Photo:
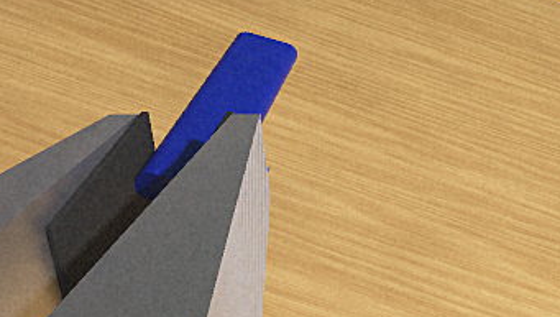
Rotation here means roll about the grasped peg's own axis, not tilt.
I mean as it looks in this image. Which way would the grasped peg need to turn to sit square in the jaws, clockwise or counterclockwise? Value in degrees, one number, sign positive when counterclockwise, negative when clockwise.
17
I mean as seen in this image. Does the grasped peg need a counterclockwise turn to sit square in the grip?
Yes
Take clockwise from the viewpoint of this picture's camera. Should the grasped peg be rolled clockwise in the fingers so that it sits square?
No
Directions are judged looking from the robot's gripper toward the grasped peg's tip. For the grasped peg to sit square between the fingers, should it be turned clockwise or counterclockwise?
Counterclockwise
